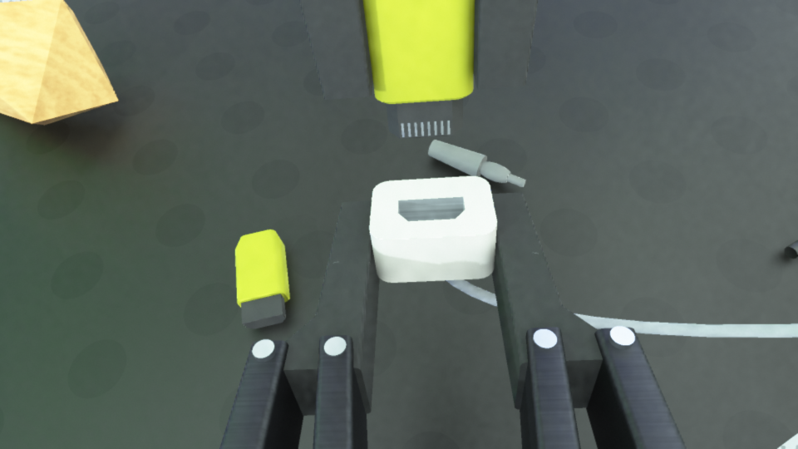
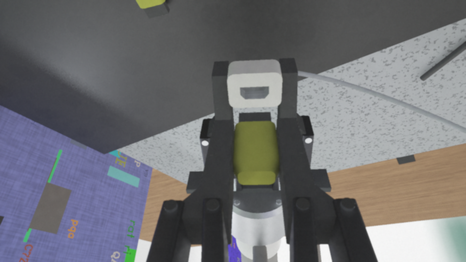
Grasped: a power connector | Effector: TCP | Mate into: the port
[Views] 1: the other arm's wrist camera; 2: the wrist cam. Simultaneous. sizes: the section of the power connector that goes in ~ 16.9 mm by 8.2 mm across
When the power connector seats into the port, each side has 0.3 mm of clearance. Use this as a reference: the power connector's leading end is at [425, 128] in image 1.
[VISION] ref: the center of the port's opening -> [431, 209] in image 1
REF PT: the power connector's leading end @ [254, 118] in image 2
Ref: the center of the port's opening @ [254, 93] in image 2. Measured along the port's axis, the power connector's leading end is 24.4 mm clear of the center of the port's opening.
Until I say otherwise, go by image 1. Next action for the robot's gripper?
It's lined up and straight, so push it straight in.
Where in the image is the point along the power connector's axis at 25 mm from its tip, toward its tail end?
[419, 16]
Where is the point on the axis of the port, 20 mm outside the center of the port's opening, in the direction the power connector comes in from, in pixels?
[427, 144]
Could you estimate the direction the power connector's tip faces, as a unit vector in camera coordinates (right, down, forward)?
[0.08, 0.74, 0.67]
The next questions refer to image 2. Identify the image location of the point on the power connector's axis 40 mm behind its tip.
[256, 174]
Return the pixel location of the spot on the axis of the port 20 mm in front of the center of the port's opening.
[255, 113]
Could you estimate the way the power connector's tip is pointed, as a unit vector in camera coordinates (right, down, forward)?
[0.04, -0.66, 0.75]
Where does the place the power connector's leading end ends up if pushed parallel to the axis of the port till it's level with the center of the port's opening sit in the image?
[254, 93]
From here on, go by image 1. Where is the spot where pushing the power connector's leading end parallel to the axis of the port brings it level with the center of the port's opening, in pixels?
[430, 209]
